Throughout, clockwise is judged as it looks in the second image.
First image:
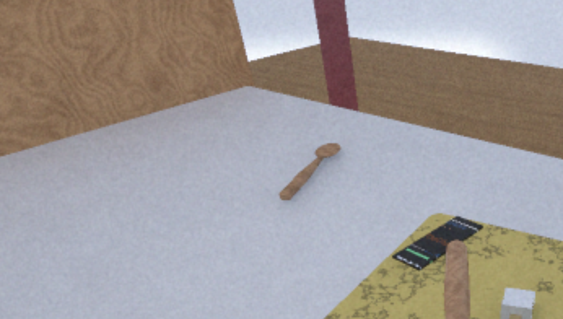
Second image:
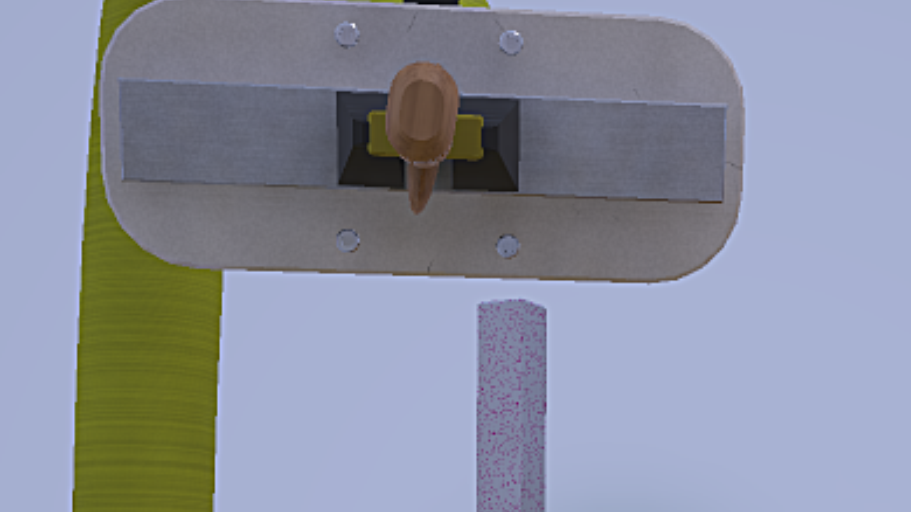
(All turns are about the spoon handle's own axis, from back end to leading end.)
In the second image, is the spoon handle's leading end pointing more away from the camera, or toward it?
Toward
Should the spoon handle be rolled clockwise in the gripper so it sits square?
No
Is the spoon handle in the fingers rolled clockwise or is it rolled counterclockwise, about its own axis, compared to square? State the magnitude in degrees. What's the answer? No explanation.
Clockwise, 8°
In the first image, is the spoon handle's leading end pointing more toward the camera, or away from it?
Away
